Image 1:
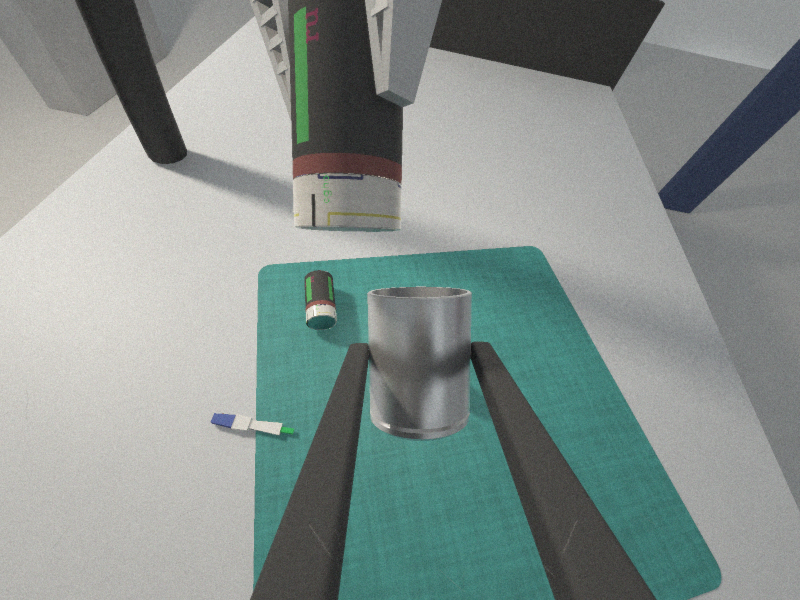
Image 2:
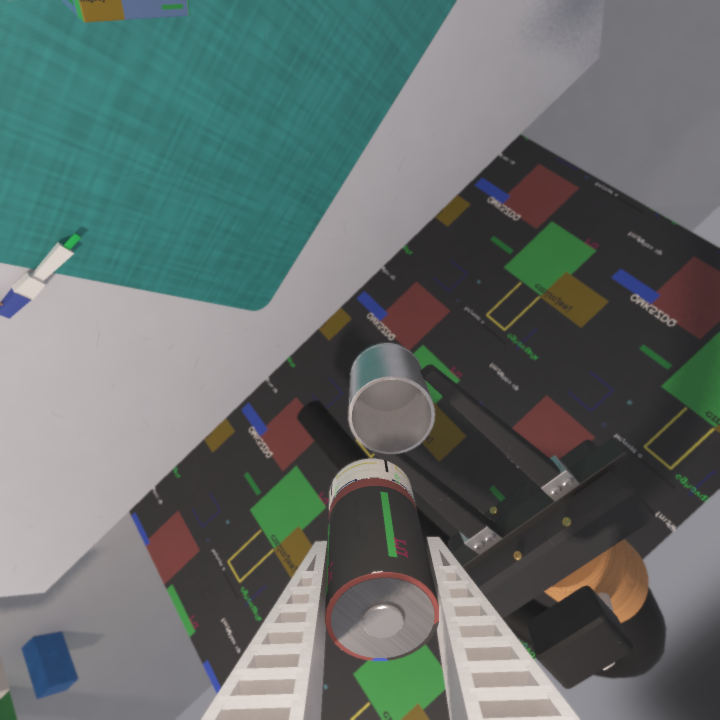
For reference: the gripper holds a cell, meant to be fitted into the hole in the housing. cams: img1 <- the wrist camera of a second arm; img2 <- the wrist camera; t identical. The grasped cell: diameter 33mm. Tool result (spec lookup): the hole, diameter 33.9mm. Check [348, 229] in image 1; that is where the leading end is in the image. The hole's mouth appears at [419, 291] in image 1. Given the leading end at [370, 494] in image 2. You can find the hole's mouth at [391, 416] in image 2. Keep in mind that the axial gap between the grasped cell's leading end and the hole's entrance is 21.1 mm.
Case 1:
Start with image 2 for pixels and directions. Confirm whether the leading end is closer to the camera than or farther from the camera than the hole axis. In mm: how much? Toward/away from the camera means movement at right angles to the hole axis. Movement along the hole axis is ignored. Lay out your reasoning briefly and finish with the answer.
Image 2: leading end at [370, 494], hole at [391, 416]
Image 1: leading end at [348, 229], hole at [419, 291]
Let g be the gap along the axis, d the offset away from image 2's camera, and s the offset to the right in image 2
s ≈ -11.0 mm
In image 2 it looks 29.5 mm out along the axis: 0.44 g + 0.9 d + 0.05 s = 29.5
In image 1 it looks 19.6 mm out along the axis: 0.99 g - 0.09 d - 0.06 s = 19.6
Solving: g = 21.2 mm, d = 23.0 mm
So: 23.0 mm farther
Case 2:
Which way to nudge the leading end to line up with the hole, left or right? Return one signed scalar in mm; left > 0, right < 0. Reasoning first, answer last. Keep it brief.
Leading end at [370, 494], hole at [391, 416]
Gap along the axis ≈ 21.1 mm
Pushed straight in, it lands at [369, 466]
Its miss has a component of 25.3 px left
Scale that way ≈ 2.31 px/mm
Offset = 25.3 / 2.31 = 11.0 mm
So: -11.0
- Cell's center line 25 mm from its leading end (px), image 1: [348, 146]
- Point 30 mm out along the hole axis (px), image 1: [418, 205]
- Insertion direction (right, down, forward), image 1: [0.01, 0.99, 0.13]
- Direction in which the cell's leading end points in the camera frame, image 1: [-0.02, 0.99, 0.16]
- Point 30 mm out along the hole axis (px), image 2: [396, 452]
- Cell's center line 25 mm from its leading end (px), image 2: [374, 535]
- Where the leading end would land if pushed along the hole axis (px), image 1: [350, 295]
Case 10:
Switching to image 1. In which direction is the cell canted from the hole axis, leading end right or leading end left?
Left
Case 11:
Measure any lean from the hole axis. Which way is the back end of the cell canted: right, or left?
It's canted right.
